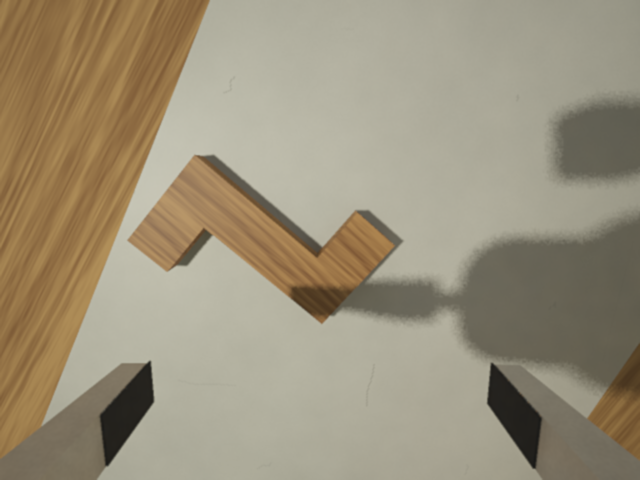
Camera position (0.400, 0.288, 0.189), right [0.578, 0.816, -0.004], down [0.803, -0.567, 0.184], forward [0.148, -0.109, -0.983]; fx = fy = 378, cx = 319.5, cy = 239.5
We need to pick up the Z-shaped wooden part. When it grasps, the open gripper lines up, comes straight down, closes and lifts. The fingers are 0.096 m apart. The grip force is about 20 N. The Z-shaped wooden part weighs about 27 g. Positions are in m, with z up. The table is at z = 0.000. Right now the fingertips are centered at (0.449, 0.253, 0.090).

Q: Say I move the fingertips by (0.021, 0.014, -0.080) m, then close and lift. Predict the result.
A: A finger catches its edge, and pushes it aside.
